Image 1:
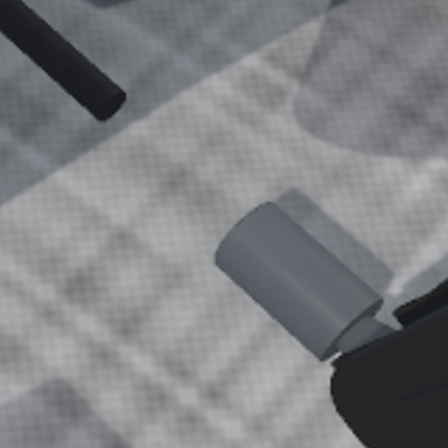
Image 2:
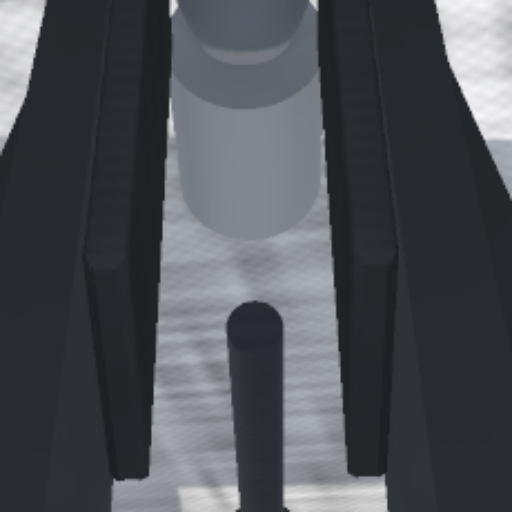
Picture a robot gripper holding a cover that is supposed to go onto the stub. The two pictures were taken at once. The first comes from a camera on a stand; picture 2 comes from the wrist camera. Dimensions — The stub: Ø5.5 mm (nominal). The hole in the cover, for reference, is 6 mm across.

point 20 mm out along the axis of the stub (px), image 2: [251, 231]
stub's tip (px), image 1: [112, 107]
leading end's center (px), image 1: [242, 232]
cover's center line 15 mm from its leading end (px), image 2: [246, 79]
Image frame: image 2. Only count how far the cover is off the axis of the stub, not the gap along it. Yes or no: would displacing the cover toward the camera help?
Yes
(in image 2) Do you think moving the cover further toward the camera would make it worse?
No
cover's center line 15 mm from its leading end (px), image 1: [324, 305]
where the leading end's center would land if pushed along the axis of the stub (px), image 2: [255, 313]
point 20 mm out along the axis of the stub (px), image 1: [212, 196]
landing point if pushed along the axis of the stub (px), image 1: [110, 113]
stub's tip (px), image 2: [254, 327]
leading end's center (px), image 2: [250, 179]
